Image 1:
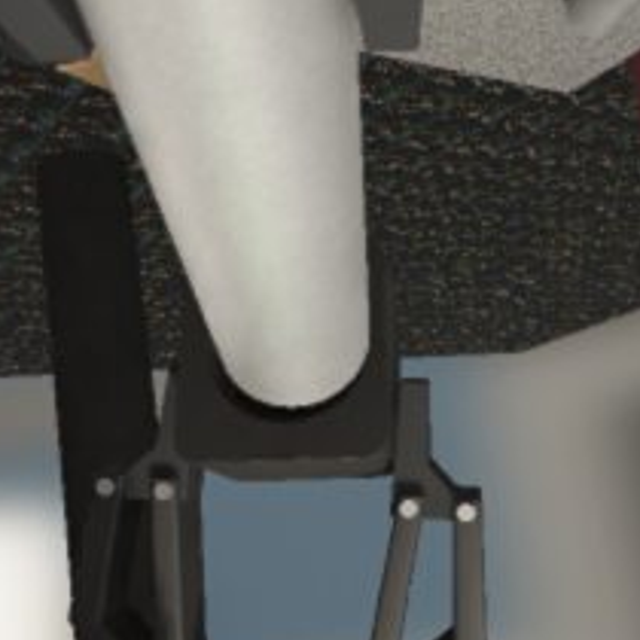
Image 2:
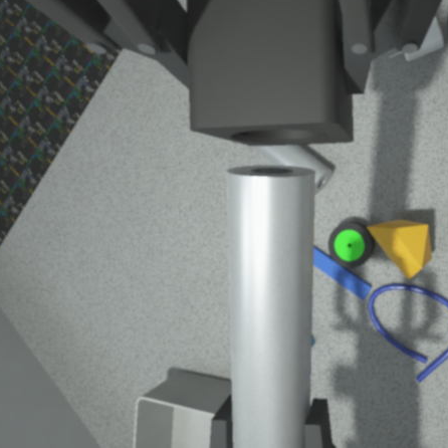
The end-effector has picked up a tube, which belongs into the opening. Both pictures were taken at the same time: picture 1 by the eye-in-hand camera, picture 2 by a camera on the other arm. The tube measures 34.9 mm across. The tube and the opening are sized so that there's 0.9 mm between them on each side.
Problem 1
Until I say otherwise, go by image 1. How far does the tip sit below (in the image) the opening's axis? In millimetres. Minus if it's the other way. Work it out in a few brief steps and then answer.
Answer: Tip at (294, 335), opening at (288, 341)
Gap along the axis ≈ 13.5 mm
Pushed straight in, it lands at (304, 348)
Its miss has a component of 7.0 px down in the image
Scale that way ≈ 3.93 px/mm
Offset = 7.0 / 3.93 = 1.8 mm
Answer: 1.8
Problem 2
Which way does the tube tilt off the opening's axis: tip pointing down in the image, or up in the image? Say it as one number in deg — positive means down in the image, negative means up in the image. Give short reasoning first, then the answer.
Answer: Tip at (294, 335)
50 mm back along its center line: (272, 232)
If it were straight, that would be at (247, 273)
The difference has a component of 41.9 px up in the image
At about 5.05 px/mm, that's 41.9 / 5.05 = 8.3 mm
Its tail end leans asin(8.3 / 50) = 10° that way, so its tip points down in the image
Answer: 10
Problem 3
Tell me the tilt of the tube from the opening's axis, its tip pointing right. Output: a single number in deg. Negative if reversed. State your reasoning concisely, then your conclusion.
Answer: Tip at (294, 335)
50 mm back along its center line: (272, 232)
If it were straight, that would be at (247, 273)
The difference has a component of 21.5 px right
At about 5.31 px/mm, that's 21.5 / 5.31 = 4.0 mm
Its tail end leans asin(4.0 / 50) = 5° that way, so its tip points left
Answer: -5
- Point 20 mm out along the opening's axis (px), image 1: (272, 321)
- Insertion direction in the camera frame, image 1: [0.00, 0.28, 0.96]
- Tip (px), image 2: (272, 170)
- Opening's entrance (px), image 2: (282, 137)
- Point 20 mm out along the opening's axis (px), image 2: (284, 186)
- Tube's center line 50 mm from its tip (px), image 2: (272, 284)
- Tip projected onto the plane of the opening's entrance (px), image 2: (271, 137)
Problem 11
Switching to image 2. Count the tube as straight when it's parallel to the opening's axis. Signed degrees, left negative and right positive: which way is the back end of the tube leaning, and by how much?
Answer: -2°
